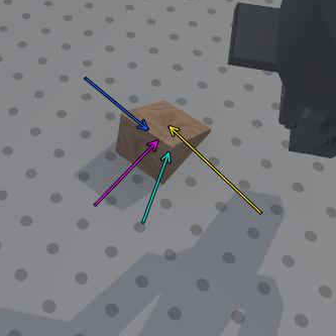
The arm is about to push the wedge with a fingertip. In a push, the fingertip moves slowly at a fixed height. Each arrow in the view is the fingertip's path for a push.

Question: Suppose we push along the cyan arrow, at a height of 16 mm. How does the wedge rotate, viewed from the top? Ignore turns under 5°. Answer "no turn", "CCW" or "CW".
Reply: CCW
